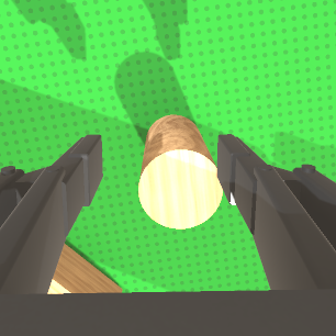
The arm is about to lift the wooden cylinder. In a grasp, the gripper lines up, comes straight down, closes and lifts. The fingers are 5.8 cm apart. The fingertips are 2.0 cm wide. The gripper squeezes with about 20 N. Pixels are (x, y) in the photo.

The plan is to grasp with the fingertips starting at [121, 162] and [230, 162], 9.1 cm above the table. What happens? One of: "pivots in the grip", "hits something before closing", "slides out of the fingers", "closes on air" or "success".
closes on air
